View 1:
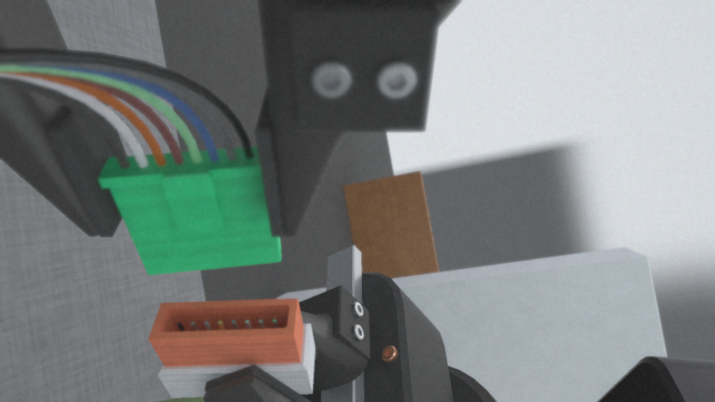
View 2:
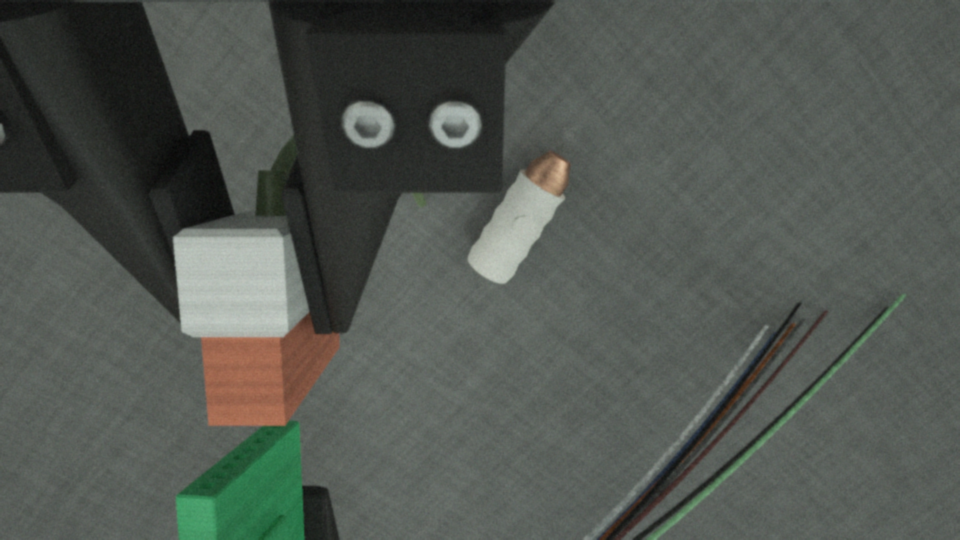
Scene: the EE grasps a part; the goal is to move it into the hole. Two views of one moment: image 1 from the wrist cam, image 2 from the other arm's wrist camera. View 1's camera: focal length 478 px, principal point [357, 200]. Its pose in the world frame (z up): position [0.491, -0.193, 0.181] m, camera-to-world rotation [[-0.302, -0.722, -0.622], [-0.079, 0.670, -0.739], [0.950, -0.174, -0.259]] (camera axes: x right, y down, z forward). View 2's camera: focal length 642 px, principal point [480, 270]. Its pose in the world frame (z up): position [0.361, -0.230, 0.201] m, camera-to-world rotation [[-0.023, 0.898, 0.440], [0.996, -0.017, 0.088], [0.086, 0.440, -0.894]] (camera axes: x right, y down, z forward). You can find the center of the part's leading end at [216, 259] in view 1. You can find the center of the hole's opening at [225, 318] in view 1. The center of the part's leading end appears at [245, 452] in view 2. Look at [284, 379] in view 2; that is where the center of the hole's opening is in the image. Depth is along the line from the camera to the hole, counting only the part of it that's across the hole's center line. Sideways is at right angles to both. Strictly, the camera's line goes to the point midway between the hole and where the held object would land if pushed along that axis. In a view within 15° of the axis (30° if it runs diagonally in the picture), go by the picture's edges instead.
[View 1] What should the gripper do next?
Tilt the part's tail end 3° left, pivoting on its leading end. Roll it 8° clockwise, as seen from its tail end. Shift the part 2.5 mm left and 6.2 mm towards the camera. Then slide it straight in.
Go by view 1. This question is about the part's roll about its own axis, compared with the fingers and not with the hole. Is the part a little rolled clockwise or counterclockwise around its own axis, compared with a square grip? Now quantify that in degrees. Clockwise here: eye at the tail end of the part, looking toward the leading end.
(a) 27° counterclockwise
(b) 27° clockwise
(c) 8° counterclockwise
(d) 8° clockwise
c
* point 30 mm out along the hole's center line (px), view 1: [186, 218]
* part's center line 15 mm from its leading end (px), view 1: [201, 207]
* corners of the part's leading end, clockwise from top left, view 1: [152, 256], [280, 243], [281, 262], [147, 276]
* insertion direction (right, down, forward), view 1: [0.04, 0.74, 0.67]
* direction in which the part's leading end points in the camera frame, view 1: [-0.01, 0.74, 0.67]
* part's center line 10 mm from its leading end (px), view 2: [249, 515]
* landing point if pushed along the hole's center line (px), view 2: [240, 378]
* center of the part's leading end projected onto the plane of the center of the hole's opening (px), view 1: [228, 293]
